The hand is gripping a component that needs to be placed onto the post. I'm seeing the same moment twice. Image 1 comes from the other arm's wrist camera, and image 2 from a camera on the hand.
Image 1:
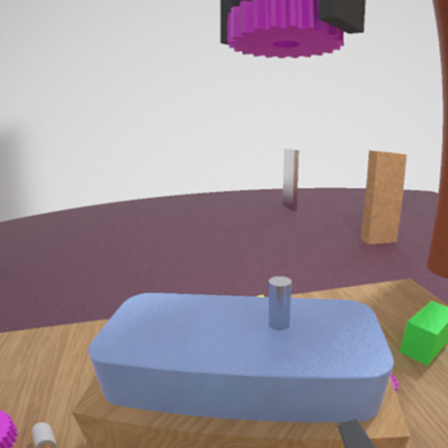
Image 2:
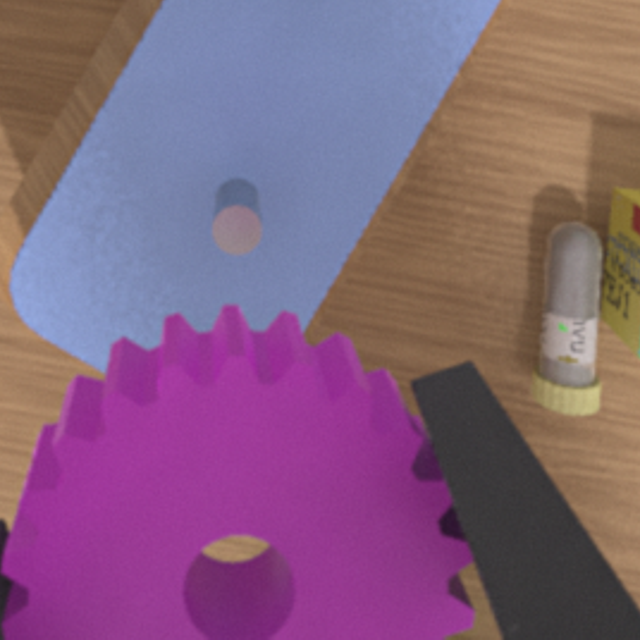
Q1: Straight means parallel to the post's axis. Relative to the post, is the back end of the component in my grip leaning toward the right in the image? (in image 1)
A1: No
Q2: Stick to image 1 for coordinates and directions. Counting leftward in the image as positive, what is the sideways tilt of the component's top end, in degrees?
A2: 2°
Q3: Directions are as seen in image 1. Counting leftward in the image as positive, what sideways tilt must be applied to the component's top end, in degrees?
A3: -2°
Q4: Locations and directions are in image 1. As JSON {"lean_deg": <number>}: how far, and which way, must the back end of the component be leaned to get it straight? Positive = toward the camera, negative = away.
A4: {"lean_deg": 3}
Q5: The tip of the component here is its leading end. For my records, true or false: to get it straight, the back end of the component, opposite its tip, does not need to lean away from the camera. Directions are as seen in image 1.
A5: True
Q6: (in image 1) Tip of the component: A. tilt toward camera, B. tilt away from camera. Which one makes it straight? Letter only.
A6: B
